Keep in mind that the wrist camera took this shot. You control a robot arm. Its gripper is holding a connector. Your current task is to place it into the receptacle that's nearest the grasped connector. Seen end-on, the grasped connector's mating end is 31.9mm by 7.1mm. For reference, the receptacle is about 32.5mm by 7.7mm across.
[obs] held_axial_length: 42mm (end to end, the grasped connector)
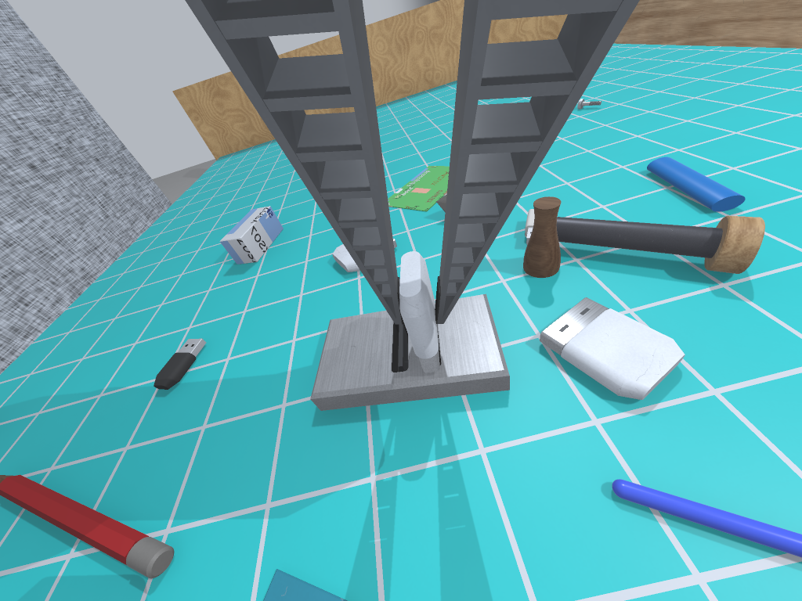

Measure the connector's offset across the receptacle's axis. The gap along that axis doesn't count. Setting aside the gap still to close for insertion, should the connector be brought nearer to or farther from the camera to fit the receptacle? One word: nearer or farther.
farther
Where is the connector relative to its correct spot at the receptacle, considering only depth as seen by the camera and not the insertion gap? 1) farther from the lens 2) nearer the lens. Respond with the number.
2
